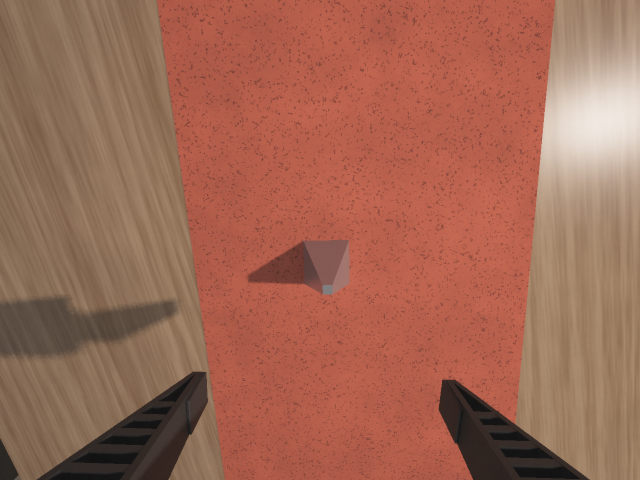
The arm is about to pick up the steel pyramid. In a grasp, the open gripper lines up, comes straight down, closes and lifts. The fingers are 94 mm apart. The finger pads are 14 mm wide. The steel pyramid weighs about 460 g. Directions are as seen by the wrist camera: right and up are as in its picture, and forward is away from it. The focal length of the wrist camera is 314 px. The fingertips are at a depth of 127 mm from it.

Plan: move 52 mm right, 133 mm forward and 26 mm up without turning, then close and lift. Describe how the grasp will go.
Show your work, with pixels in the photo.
Open fingertips: (327, 280) and (440, 283)
Their height above the table: 52 mm
Way in: a finger hits the steel pyramid at (327, 294).
Answer: A finger hits the steel pyramid on the way in.

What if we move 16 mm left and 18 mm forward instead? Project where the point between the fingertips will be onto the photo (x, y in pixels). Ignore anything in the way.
(289, 372)

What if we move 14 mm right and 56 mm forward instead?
(347, 344)

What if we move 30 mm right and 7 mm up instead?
(398, 373)

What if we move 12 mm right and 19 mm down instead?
(353, 437)
